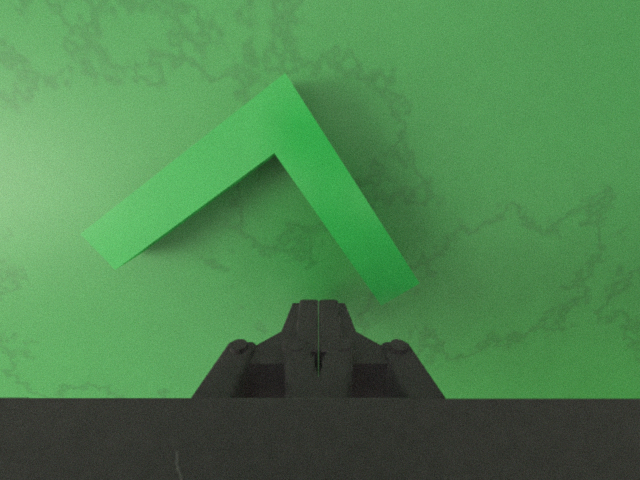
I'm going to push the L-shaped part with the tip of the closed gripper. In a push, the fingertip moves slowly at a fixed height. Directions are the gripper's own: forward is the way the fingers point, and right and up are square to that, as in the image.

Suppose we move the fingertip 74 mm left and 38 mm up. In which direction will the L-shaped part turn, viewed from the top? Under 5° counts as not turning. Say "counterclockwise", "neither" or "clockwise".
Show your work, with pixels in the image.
The push goes from (318, 318) to (85, 214).
In the image, it goes mostly left.
The center of mass is at (266, 195).
The push's line passes below the center of mass.
Pushing left, below the center of mass, turns it clockwise.
Answer: clockwise
